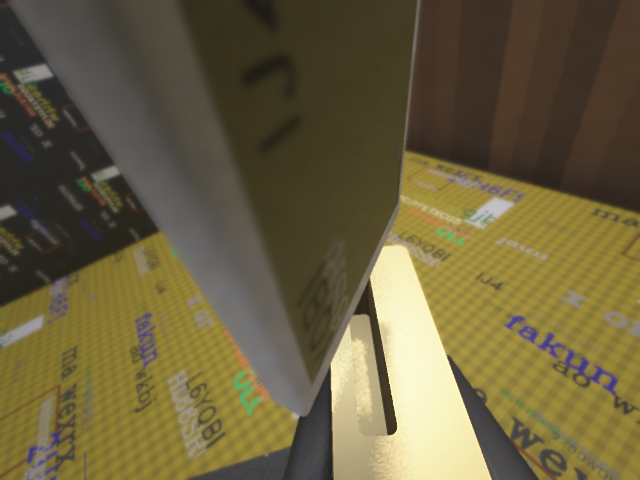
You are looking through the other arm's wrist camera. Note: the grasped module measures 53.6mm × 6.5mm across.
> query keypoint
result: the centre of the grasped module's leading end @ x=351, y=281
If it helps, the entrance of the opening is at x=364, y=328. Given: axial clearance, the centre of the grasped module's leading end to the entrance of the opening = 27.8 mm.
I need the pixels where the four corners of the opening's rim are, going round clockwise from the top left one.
x=344, y=265, x=367, y=263, x=399, y=434, x=359, y=437
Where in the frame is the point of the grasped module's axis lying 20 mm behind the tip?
x=347, y=208
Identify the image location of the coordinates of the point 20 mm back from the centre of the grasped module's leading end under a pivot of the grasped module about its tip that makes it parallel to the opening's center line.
x=345, y=200
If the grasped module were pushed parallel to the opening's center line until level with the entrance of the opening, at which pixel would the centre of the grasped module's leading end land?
x=356, y=354
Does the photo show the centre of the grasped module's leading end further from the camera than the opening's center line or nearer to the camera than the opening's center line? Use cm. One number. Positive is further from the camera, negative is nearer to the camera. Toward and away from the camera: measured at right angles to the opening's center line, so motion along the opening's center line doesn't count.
-0.83
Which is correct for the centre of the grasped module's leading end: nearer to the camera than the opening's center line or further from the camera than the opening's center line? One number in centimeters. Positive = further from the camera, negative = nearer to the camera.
-0.83
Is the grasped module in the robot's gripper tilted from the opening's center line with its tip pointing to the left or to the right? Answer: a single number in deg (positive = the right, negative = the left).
-1
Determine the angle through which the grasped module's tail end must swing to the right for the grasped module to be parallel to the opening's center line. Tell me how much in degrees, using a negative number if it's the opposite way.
-1
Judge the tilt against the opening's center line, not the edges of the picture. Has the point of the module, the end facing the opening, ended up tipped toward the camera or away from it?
Away from it
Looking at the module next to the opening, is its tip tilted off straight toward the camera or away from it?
Its tip is tilted off away from the camera.
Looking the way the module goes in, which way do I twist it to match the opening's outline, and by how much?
Counterclockwise, 26°
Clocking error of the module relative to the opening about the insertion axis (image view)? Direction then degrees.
CW 26 deg
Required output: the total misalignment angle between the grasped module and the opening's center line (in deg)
7
